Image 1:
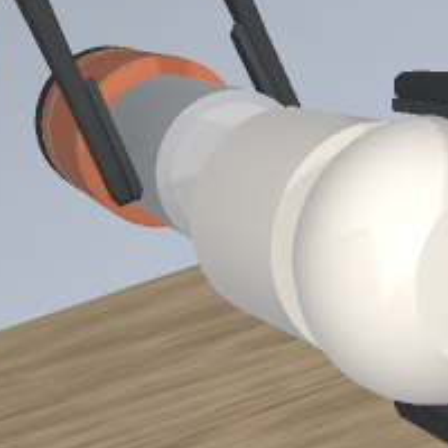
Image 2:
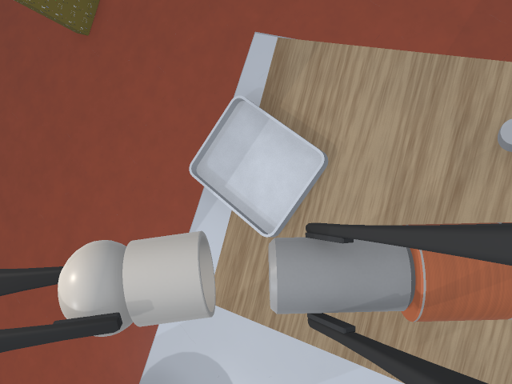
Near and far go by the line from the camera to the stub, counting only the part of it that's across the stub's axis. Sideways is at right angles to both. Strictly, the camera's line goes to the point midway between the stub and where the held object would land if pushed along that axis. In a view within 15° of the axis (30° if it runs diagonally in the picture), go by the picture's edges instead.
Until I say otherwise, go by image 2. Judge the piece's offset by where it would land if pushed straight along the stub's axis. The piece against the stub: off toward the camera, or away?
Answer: away
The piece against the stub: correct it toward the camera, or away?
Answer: toward the camera
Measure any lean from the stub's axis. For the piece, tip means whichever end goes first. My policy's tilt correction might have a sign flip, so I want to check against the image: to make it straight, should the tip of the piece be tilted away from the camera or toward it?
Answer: The tip should be tilted away from the camera.
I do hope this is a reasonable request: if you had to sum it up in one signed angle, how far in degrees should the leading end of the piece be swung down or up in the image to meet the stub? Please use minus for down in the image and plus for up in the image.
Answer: -6°
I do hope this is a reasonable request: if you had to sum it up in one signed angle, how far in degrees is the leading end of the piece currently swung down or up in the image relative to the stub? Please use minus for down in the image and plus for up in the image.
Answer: +6°
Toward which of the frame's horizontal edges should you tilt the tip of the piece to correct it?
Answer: Toward the bottom edge
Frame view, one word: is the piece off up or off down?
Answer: up
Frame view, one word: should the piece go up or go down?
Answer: down
